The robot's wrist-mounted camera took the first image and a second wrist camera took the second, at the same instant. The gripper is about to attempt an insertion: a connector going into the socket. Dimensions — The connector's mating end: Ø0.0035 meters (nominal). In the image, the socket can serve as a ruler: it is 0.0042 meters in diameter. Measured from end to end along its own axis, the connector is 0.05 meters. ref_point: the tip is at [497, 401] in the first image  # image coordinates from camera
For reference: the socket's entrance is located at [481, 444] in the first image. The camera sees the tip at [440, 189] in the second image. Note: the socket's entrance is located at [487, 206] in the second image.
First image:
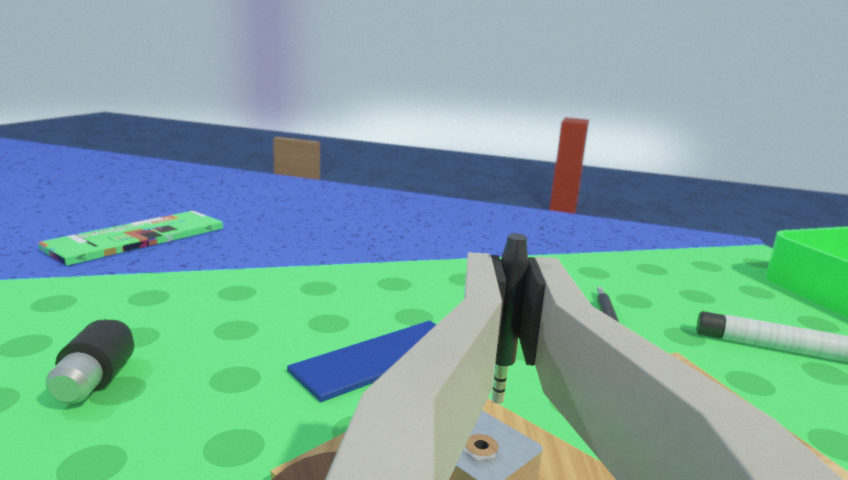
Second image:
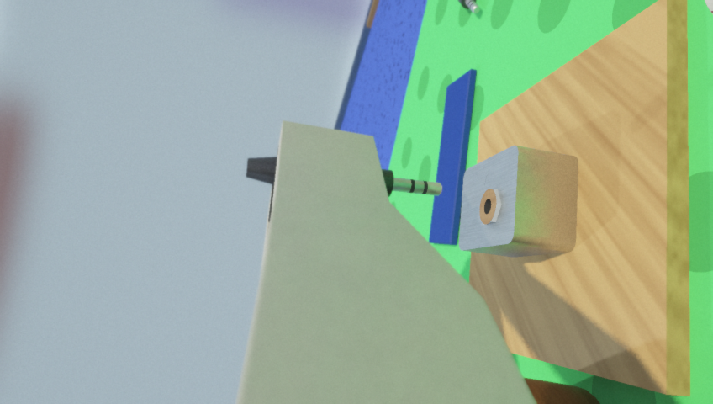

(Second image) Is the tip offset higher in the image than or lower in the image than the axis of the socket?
Higher
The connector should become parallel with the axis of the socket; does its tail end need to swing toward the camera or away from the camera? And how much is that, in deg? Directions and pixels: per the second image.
Away, 3.1°
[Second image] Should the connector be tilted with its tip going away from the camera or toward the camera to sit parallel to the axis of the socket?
Toward
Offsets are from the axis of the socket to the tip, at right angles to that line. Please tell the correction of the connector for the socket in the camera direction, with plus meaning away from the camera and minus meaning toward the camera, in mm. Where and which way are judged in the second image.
+1.8 mm
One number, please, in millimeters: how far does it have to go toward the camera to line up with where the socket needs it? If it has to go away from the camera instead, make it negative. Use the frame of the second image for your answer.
-1.8 mm
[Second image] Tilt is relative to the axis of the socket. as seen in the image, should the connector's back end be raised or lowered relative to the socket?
it should be raised.
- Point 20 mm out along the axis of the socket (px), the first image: [487, 384]
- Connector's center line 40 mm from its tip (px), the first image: [513, 271]
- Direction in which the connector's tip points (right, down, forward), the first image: [-0.05, 0.92, 0.38]
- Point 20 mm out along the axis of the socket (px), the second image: [417, 195]
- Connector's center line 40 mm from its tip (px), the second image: [287, 172]
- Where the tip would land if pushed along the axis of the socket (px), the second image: [492, 197]
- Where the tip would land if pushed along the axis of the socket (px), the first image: [492, 445]
